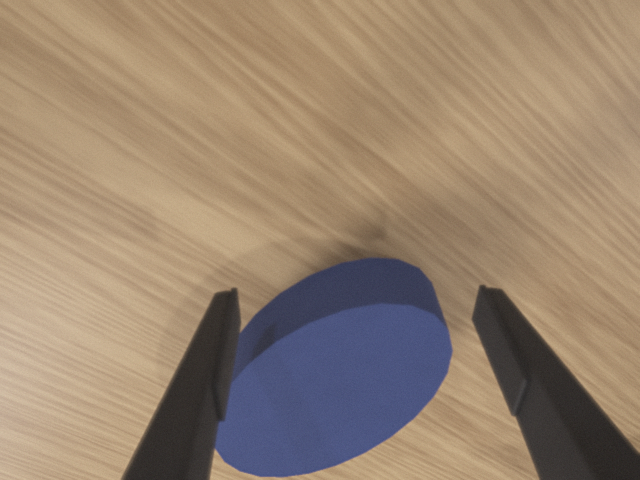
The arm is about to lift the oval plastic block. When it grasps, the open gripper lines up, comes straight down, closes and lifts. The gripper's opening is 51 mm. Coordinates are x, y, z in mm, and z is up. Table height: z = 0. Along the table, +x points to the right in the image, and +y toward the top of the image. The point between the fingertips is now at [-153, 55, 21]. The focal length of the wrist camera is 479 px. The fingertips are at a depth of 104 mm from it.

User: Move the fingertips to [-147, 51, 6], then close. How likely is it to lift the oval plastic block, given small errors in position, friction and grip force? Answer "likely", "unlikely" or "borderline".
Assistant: unlikely
